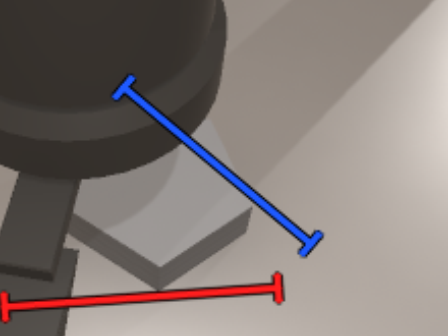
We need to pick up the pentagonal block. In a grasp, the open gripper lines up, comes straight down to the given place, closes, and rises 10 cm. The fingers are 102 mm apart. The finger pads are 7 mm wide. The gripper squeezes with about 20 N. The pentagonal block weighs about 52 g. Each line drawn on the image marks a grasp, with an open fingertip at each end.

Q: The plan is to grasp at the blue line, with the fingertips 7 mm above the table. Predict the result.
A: It slips out as the fingers close.
